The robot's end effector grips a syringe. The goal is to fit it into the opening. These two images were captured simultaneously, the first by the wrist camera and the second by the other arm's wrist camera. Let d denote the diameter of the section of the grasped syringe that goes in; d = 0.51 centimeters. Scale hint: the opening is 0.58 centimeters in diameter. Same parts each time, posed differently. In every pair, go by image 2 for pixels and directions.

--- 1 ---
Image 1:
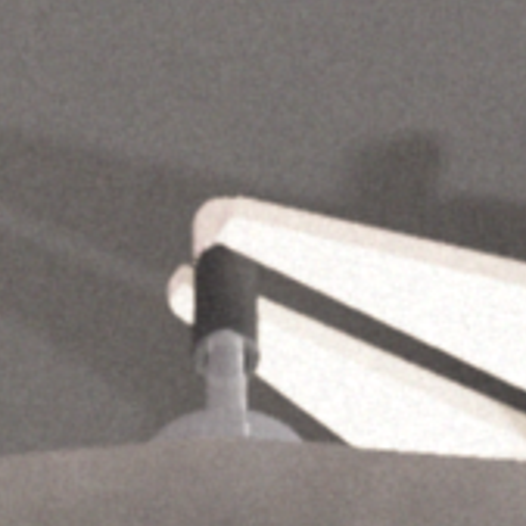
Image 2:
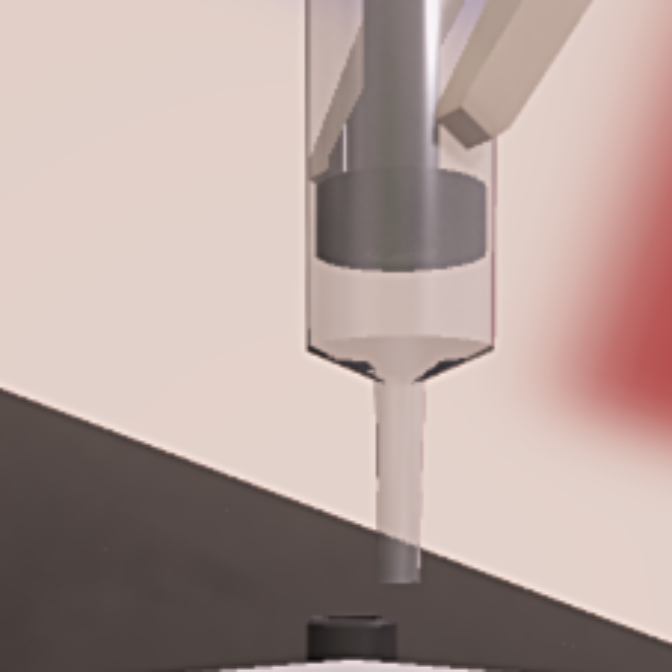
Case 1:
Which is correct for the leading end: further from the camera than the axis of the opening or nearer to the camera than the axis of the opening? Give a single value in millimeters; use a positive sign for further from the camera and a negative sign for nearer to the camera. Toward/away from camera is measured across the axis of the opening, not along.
+3

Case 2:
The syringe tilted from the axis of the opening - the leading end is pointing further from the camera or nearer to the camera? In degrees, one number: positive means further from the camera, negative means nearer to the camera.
0.0

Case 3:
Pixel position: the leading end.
(399, 581)

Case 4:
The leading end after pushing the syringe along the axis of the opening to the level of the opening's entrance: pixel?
(399, 615)

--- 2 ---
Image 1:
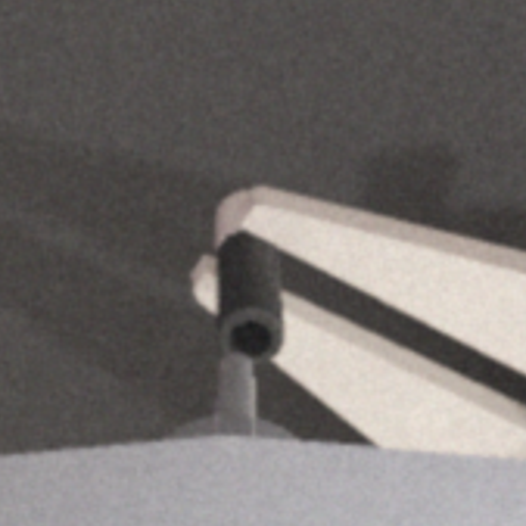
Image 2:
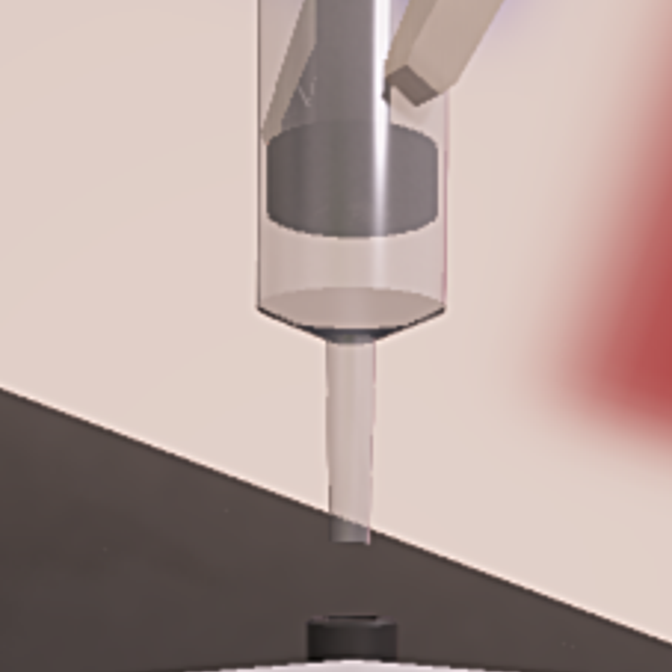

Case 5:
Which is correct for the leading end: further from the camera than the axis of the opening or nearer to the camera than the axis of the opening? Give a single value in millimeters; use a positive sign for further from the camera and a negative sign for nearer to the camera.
+2

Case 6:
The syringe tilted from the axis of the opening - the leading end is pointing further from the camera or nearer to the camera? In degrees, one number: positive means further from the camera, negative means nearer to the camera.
-2.4

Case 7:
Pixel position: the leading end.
(349, 542)

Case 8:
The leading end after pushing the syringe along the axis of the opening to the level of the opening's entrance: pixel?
(349, 616)

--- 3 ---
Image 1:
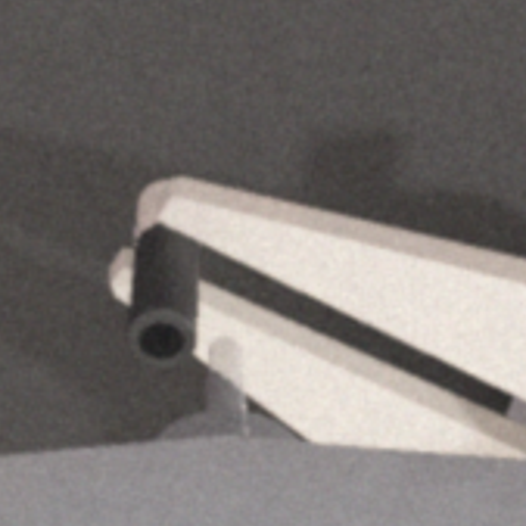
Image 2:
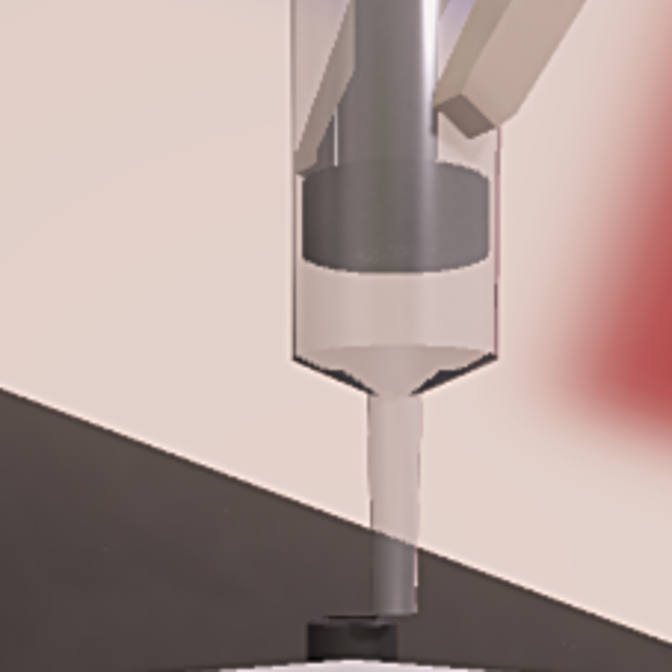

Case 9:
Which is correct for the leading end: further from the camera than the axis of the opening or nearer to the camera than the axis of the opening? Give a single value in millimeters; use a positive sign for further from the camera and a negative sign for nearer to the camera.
-7

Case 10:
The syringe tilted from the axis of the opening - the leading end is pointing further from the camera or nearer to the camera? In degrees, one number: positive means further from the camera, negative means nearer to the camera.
0.0

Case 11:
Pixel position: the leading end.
(393, 612)

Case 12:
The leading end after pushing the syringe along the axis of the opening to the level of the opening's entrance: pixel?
(393, 624)

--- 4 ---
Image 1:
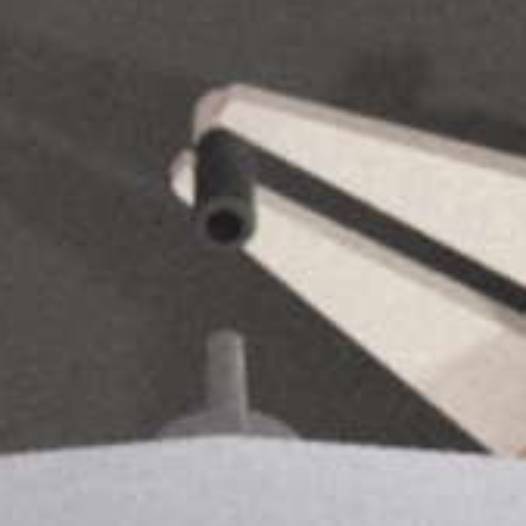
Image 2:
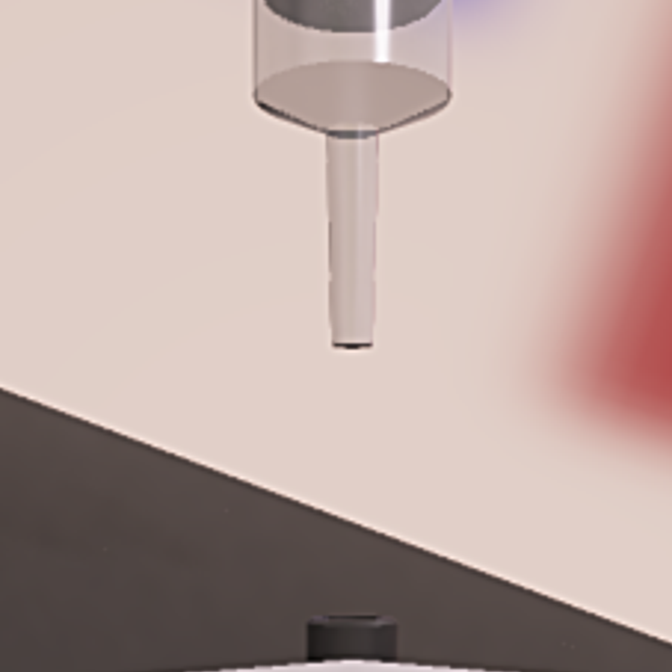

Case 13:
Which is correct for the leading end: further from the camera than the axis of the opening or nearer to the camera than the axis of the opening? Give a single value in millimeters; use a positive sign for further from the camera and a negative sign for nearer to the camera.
0

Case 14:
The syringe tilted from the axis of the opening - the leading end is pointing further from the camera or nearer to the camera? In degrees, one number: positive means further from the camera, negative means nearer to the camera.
0.0

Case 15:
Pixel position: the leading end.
(352, 345)

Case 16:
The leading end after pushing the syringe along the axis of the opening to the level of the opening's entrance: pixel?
(352, 617)

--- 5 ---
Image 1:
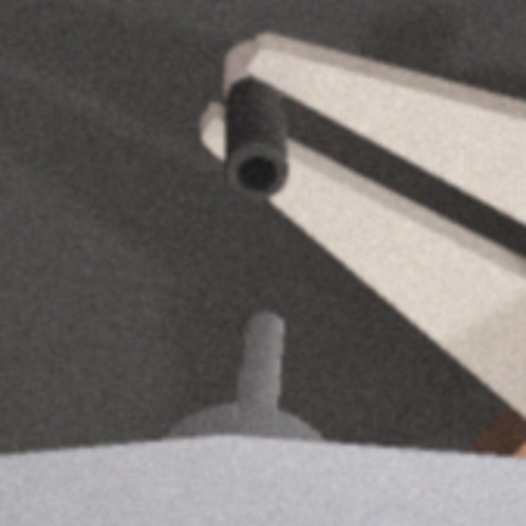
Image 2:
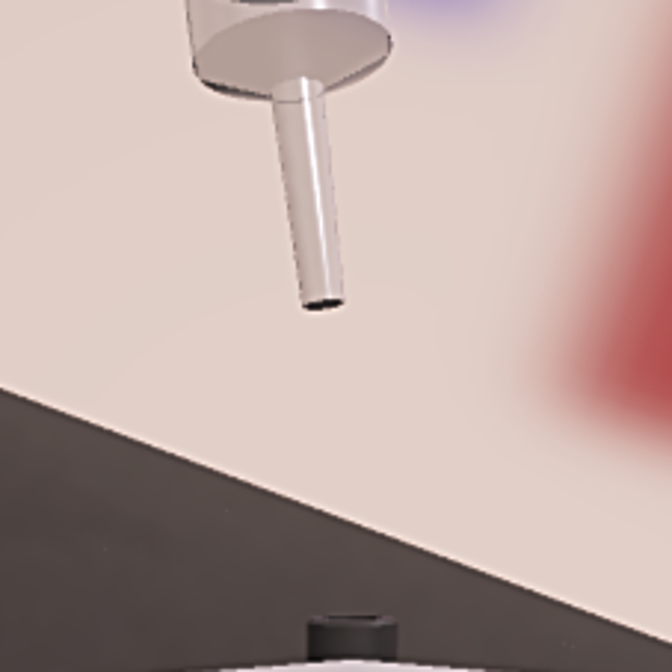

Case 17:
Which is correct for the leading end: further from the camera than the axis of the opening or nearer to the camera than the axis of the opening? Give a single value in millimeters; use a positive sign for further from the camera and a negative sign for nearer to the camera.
-2

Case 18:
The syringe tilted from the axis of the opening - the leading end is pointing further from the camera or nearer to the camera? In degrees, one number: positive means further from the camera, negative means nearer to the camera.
-3.4

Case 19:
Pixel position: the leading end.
(323, 304)

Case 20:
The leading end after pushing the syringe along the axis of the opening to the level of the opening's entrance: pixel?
(324, 619)
